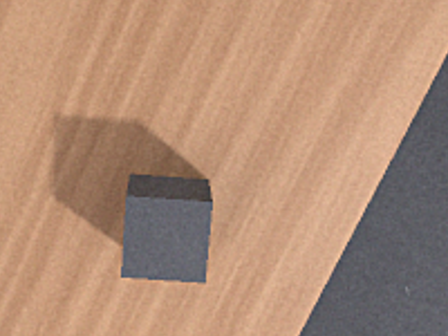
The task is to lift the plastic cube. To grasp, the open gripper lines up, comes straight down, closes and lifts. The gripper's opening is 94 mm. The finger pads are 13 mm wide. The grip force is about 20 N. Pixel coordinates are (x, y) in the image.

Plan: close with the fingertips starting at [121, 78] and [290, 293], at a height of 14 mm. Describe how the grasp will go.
It slips out as the fingers close.
